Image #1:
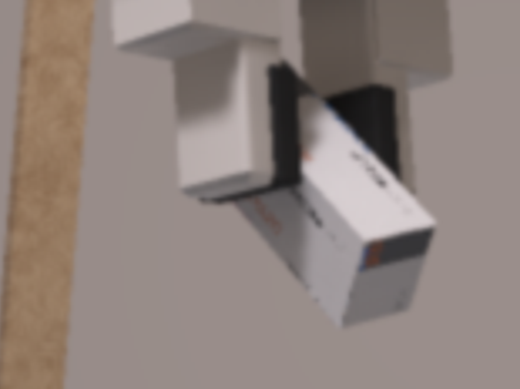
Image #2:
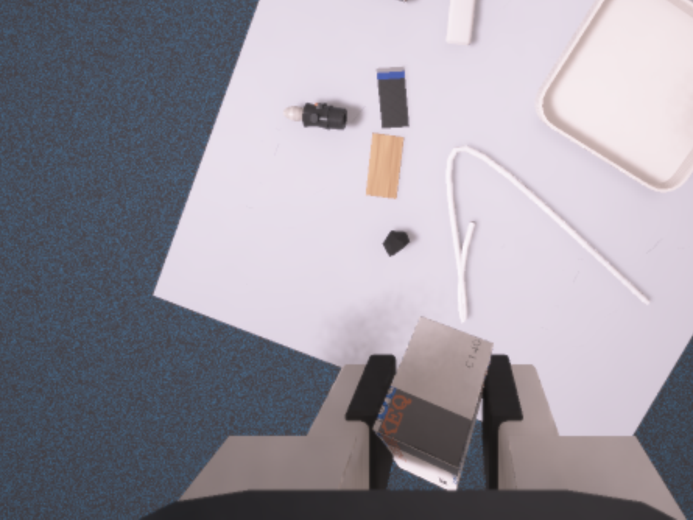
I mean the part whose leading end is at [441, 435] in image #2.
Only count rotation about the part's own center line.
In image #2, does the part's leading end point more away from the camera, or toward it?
Away

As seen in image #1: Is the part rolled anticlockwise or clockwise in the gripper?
Anticlockwise

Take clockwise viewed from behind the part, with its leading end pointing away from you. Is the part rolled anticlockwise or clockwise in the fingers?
Clockwise
